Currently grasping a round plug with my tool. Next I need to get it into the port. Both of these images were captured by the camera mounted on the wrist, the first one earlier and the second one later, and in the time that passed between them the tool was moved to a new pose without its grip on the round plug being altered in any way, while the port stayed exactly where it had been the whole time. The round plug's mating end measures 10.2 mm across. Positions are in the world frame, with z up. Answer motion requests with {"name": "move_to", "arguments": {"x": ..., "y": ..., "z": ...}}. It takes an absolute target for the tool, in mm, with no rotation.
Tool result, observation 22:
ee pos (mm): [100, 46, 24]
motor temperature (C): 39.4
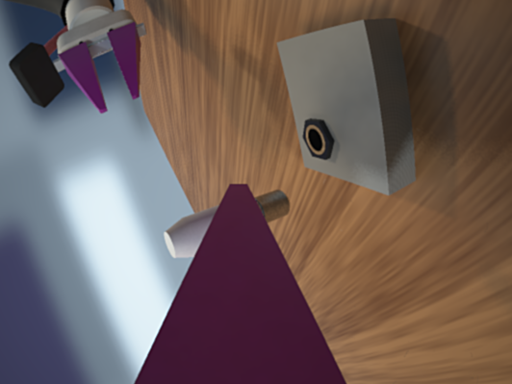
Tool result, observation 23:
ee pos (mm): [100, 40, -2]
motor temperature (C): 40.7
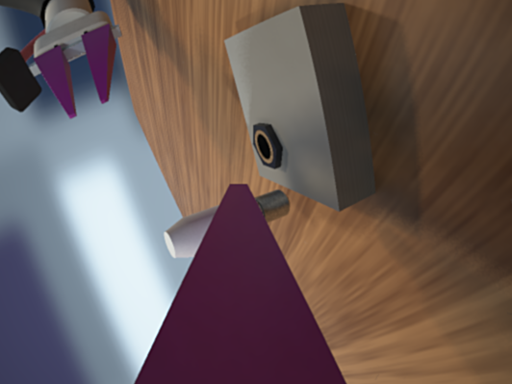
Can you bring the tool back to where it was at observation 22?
{"name": "move_to", "arguments": {"x": 100, "y": 46, "z": 24}}
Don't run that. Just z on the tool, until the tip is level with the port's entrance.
{"name": "move_to", "arguments": {"x": 100, "y": 40, "z": -6}}
